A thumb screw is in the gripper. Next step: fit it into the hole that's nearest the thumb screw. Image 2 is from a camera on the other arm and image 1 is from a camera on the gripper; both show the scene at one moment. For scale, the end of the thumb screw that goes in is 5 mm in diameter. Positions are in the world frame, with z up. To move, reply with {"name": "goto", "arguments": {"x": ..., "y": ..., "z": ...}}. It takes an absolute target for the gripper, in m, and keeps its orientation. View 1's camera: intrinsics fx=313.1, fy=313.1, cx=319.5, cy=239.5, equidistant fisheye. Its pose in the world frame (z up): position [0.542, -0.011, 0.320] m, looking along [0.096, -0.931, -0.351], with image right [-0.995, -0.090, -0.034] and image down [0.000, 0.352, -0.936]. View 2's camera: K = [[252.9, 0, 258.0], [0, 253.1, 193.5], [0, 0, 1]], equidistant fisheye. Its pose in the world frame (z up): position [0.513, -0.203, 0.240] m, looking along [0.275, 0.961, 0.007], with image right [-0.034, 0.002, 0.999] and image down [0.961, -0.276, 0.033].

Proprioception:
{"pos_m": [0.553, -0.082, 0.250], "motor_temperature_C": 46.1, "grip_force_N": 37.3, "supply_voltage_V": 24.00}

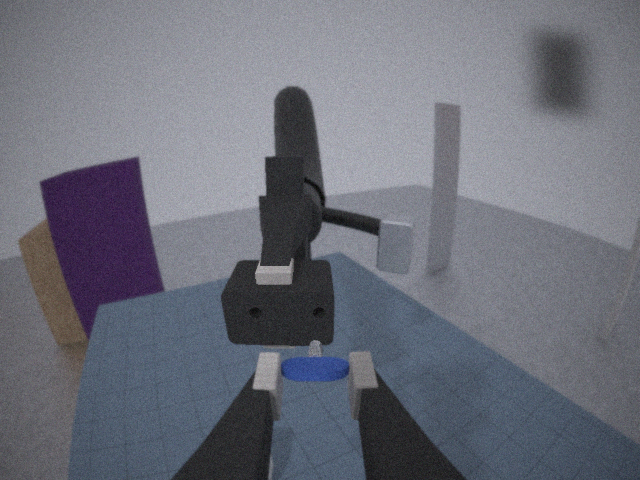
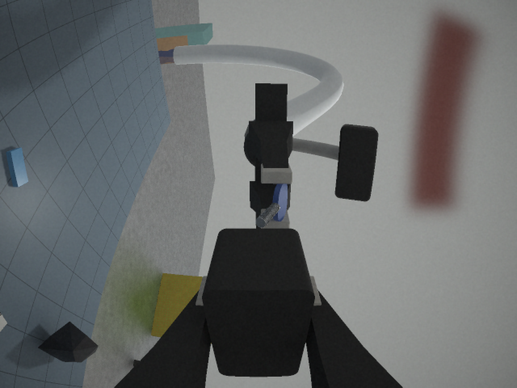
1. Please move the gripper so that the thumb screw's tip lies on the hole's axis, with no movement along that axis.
{"name": "goto", "arguments": {"x": 0.551, "y": -0.082, "z": 0.253}}

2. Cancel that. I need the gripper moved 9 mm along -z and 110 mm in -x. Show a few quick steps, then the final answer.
Now at [0.553, -0.082, 0.250]
Move by [-0.110, 0.000, -0.009]
x: 0.553 - 0.110 = 0.443
y: -0.082 + 0.000 = -0.082
z: 0.250 - 0.009 = 0.241
So: {"name": "goto", "arguments": {"x": 0.443, "y": -0.082, "z": 0.241}}
